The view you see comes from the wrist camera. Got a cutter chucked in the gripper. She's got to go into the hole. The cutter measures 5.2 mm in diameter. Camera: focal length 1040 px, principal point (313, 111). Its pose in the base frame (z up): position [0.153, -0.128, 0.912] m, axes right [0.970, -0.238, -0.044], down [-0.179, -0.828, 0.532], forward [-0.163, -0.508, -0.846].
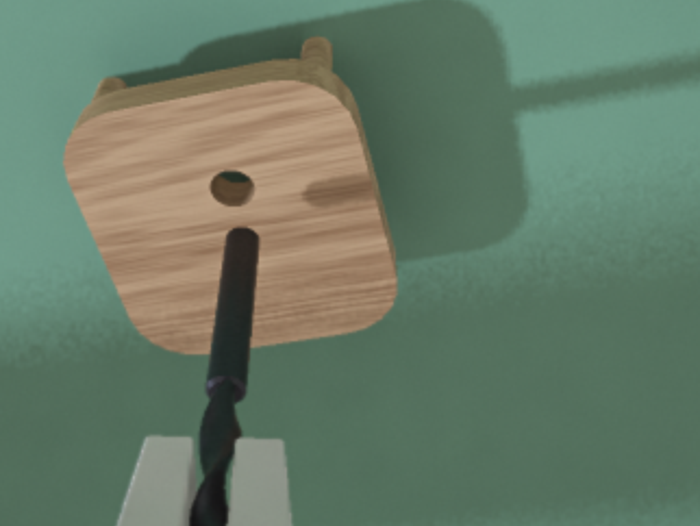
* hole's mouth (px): (232, 188)
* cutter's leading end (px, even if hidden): (242, 238)
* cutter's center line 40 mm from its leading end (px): (218, 452)
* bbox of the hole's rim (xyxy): [210, 170, 255, 206]
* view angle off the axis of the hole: 37.0°
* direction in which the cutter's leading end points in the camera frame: [0.01, -0.52, 0.85]
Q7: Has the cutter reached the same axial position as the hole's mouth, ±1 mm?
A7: no
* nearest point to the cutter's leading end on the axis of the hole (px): (226, 220)
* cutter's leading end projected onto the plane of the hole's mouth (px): (248, 206)
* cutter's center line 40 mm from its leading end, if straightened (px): (208, 456)
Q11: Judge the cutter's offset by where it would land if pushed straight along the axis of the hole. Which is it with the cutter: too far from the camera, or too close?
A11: Too far from the camera, 2.8 mm.
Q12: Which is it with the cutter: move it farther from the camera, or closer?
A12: Move it closer to the camera, 2.8 mm.
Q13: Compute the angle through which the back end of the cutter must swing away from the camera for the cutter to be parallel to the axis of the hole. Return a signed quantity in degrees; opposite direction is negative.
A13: 1.2
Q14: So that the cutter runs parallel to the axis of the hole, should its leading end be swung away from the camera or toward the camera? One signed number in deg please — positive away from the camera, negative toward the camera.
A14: -1.2
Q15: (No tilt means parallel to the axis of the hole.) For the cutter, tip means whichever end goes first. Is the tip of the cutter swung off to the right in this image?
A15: No.
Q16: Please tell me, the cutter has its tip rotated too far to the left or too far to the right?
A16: Too far to the left.
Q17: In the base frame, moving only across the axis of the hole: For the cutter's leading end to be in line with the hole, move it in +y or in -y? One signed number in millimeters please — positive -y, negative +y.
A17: -3.7
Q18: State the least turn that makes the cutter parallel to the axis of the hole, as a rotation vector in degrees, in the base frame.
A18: [0, -2, 0]
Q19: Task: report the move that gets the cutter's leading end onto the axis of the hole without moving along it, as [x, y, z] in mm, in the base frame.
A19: [-1.5, 3.7, 0.0]
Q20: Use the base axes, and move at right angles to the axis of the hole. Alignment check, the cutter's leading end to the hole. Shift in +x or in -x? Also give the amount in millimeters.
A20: -x, 1.5 mm
